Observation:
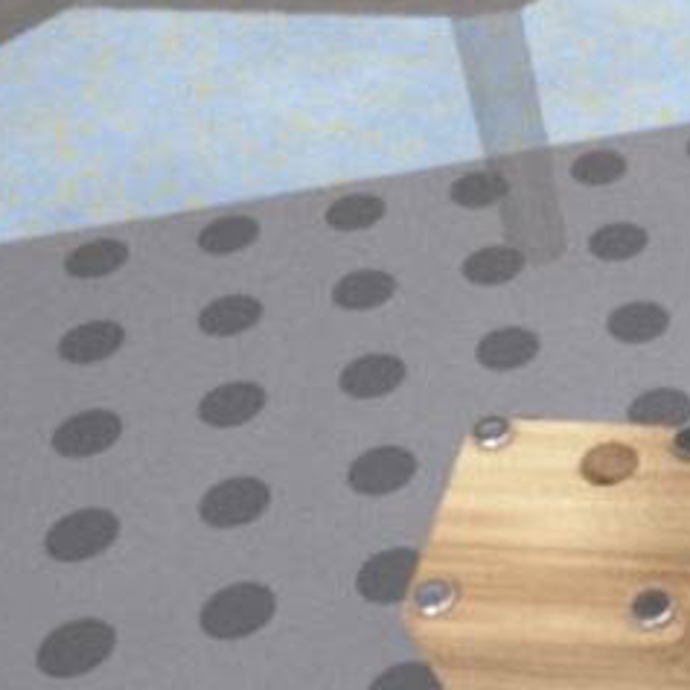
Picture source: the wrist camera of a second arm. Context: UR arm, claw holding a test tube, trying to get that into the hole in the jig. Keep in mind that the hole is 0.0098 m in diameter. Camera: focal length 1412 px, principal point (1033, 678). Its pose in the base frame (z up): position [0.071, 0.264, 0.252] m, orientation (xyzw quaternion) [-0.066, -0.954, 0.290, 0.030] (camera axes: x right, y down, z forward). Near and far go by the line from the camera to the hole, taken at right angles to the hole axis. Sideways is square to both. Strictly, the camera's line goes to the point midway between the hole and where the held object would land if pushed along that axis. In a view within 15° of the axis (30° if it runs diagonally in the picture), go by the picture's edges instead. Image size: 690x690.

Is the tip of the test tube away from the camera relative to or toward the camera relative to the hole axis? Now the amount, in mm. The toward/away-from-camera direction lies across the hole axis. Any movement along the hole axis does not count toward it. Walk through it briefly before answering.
Lower end at (541, 259), hole at (608, 463)
Gap along the axis ≈ 39.3 mm
Pushed straight in, it lands at (605, 451)
Its miss has a component of 12.8 px away from the camera
Scale that way ≈ 4.46 px/mm
Offset = 12.8 / 4.46 = 2.9 mm
=> away, 2.9 mm
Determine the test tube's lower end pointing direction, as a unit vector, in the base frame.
[0.07, 0.05, -1.00]
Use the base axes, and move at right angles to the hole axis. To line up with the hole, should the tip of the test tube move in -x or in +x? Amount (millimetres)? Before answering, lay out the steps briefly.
Move right ≈ -0.1 mm, along [-0.97, -0.25, 0.00]
Move away from the camera ≈ -2.9 mm, along [0.25, -0.97, 0.00]
x: -0.1 × -0.97 + -2.9 × 0.25 = -0.6 mm
=> -x, 0.6 mm
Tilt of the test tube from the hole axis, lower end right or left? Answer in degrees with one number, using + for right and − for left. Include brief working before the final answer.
Lower end at (541, 259)
30 mm back along its center line: (494, 56)
If it were straight, that would be at (475, 63)
The difference has a component of 20.9 px right
At about 8.35 px/mm, that's 20.9 / 8.35 = 2.5 mm
Its tail end leans asin(2.5 / 30) = 5° that way, so its lower end points left
=> -5
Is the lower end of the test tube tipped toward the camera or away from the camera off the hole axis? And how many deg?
toward, 2°
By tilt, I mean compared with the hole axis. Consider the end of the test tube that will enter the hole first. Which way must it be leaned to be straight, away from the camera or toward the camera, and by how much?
Away from the camera, 2°
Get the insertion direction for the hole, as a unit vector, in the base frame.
[0.00, 0.00, -1.00]
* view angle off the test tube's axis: 54°
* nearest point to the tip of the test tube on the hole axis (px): (544, 272)
